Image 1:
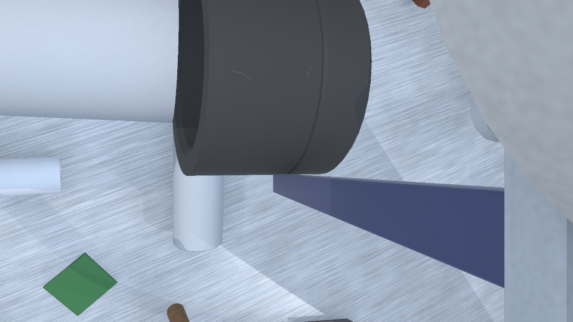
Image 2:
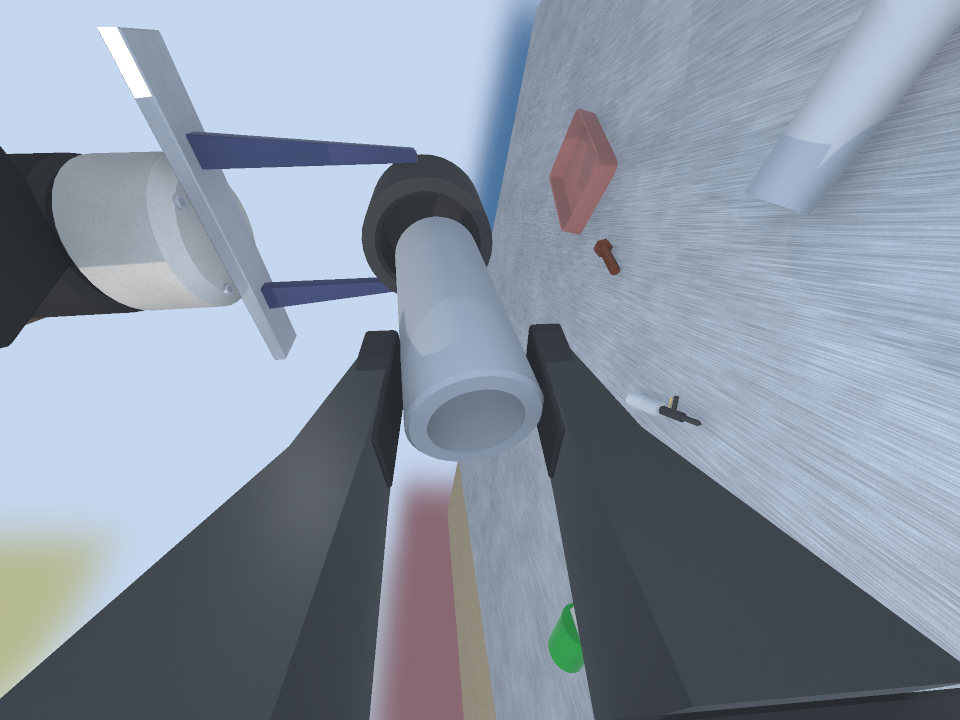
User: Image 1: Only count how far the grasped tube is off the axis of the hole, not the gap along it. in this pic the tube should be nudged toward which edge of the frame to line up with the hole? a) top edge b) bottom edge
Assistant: b

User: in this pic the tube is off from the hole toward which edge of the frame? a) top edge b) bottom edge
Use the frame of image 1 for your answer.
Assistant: a

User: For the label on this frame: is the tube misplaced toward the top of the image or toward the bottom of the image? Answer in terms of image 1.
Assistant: Top

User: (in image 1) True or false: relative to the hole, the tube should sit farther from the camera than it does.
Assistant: False

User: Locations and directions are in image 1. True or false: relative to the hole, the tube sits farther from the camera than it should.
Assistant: True

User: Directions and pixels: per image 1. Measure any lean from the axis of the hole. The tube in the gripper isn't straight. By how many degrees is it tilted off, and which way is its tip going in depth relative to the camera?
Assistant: 5°, tip toward the camera

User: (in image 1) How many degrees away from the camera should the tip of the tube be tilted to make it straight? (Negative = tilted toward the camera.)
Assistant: 5°
